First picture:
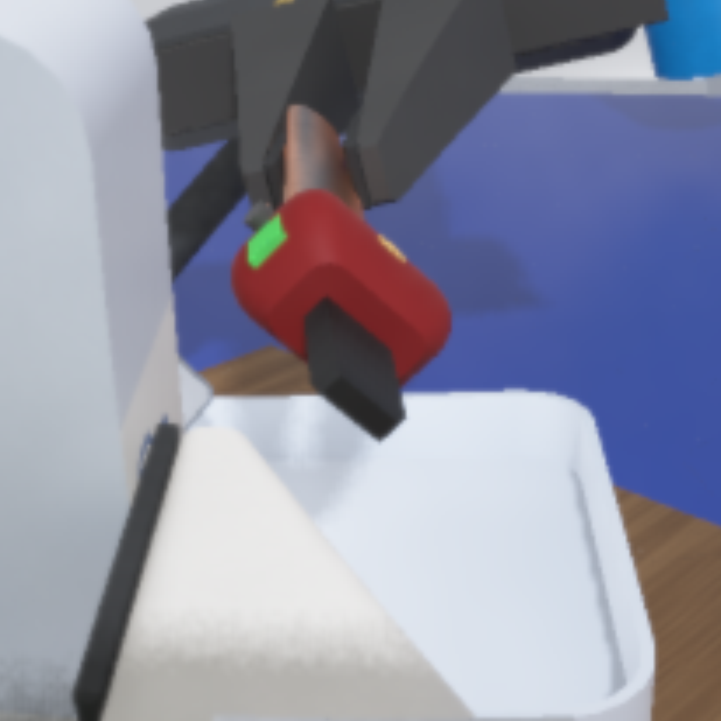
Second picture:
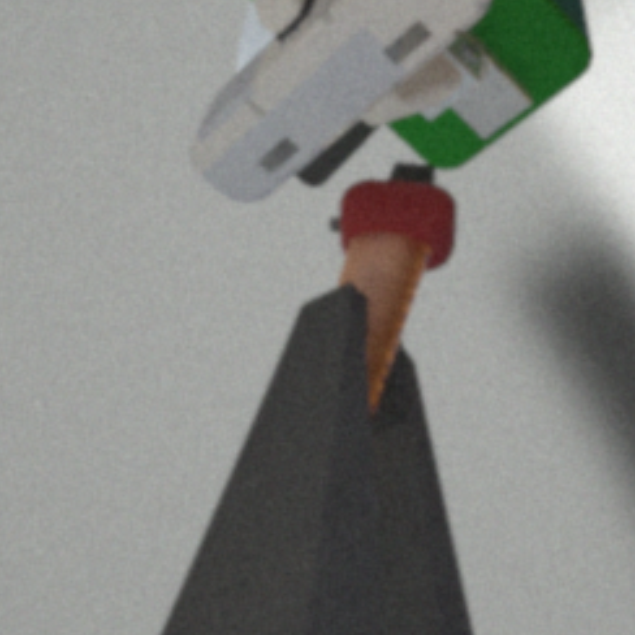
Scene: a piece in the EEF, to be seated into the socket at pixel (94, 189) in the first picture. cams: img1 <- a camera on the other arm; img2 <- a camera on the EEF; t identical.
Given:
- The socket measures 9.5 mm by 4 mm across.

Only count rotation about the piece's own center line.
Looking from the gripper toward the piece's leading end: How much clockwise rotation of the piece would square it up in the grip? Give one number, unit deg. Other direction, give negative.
-30.8
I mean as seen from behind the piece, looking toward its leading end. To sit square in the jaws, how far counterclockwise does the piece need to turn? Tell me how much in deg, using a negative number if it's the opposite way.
30.8
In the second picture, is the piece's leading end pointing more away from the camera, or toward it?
Away
